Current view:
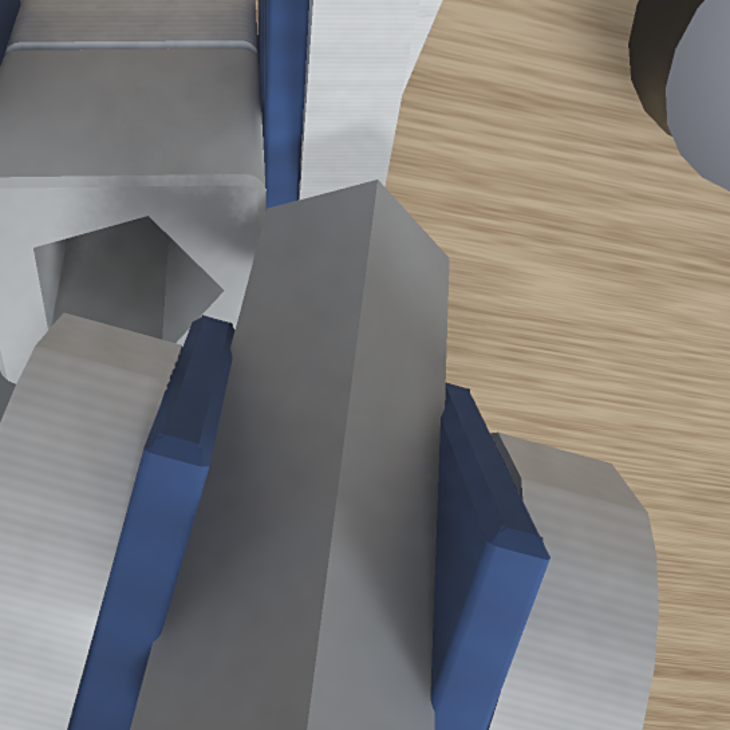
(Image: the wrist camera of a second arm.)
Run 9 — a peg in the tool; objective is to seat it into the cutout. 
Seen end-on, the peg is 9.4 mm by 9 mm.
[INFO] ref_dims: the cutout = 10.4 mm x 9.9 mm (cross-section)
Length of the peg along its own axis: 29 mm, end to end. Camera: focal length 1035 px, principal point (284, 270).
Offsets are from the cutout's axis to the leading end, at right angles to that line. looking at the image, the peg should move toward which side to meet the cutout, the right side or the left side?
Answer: the left side

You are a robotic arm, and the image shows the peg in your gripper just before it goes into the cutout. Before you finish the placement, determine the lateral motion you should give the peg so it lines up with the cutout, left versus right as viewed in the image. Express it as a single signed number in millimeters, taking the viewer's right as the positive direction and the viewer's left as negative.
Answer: -12.0 mm

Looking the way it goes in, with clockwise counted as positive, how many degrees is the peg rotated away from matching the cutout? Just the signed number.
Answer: -6

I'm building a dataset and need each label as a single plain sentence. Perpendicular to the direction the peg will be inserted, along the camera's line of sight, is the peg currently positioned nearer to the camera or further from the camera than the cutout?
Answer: It is positioned nearer to the camera.

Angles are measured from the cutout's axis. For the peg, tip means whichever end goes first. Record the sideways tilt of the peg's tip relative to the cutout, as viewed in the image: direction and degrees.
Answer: Right, 11°

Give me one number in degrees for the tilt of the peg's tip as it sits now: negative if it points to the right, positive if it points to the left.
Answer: -11°
